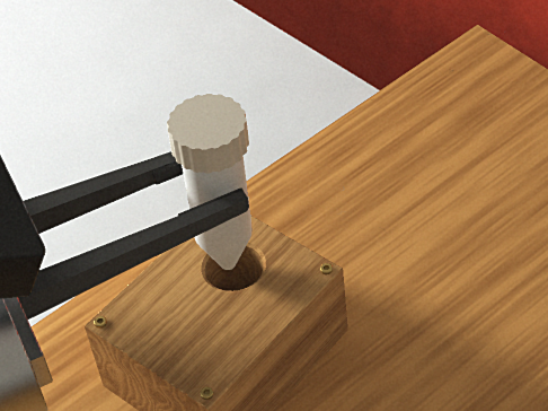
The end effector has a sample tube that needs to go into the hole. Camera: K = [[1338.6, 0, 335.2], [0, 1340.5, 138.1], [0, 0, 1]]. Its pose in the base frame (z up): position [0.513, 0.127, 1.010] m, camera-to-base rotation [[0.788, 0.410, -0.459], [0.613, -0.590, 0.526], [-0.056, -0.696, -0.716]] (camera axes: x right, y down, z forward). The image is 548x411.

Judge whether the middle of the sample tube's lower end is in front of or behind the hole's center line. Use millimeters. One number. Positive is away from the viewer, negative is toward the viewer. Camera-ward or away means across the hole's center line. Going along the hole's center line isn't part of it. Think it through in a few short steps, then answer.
Bottom at (228, 264), hole at (233, 265)
Gap along the axis ≈ 2.3 mm
Pushed straight in, it lands at (228, 267)
Its miss has a component of 1.0 px toward the viewer
Scale that way ≈ 1.63 px/mm
Offset = 1.0 / 1.63 = 0.6 mm
Answer: -0.6
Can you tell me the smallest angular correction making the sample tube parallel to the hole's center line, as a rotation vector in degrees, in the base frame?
[1, -1, 0]
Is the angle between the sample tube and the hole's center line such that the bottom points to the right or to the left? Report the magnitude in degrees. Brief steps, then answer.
Bottom at (228, 264)
50 mm back along its center line: (217, 193)
If it were straight, that would be at (215, 194)
The difference has a component of 2.0 px to the right
At about 2.25 px/mm, that's 2.0 / 2.25 = 0.9 mm
Its top leans asin(0.9 / 50) = 1° that way, so its bottom points to the left
Answer: left, 1 deg
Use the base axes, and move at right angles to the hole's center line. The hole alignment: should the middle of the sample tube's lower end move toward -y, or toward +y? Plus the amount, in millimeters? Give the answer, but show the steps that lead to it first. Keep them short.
Move to the right ≈ 2.4 mm, along [0.66, 0.75, 0.00]
Move away from the viewer ≈ 0.6 mm, along [-0.75, 0.66, 0.00]
y: 2.4 × 0.75 + 0.6 × 0.66 = 2.2 mm
Answer: +y, 2.2 mm
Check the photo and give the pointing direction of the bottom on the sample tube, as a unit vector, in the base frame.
[-0.01, -0.01, -1.00]
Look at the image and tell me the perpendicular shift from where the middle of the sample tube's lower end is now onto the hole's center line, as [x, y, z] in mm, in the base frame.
[1.1, 2.2, 0.0]
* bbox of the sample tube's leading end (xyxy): [221, 259, 235, 270]
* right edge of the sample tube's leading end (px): (235, 263)
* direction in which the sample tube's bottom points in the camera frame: [0.04, 0.70, 0.72]
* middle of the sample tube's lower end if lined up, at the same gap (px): (233, 262)
